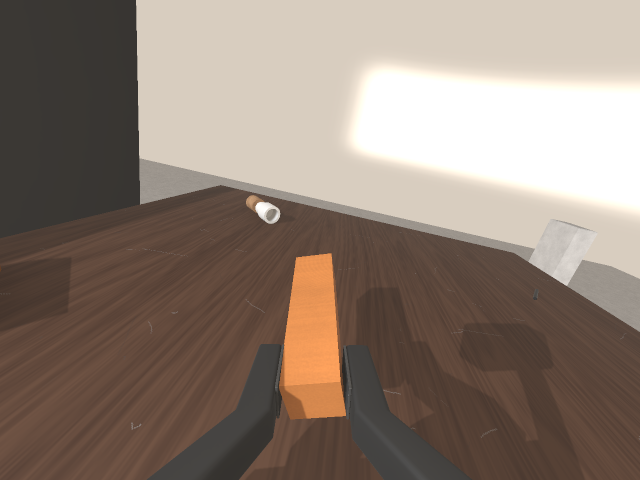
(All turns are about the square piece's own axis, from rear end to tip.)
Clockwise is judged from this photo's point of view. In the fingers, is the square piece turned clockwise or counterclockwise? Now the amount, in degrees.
counterclockwise, 9°
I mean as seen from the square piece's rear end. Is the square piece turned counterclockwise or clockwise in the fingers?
counterclockwise
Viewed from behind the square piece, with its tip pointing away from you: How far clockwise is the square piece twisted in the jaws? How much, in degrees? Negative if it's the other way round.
-9
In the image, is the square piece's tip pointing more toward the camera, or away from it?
away
